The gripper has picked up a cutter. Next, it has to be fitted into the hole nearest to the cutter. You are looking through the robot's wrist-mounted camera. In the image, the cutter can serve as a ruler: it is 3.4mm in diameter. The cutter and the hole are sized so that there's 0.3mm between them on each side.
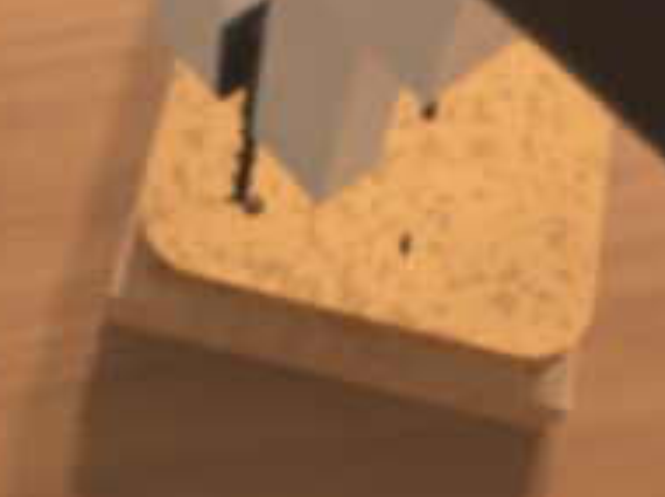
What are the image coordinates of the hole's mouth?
[252, 205]

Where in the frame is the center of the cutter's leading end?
[236, 199]

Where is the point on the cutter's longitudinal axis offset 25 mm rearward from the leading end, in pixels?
[249, 133]

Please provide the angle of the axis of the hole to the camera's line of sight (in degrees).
25 degrees

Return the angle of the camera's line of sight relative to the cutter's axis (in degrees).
21 degrees

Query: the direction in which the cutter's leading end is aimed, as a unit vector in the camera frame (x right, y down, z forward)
[0.00, 0.40, 0.91]

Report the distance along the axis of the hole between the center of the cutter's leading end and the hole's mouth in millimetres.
15.1 mm

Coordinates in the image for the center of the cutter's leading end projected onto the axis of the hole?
[262, 165]

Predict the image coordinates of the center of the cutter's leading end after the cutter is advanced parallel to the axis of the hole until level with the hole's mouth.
[227, 237]

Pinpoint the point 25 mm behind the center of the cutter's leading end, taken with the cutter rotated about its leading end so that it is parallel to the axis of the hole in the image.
[254, 123]

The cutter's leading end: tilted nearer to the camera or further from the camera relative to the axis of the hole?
further

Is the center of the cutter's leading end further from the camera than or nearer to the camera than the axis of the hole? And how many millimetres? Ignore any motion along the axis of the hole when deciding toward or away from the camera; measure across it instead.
nearer, 6.6 mm
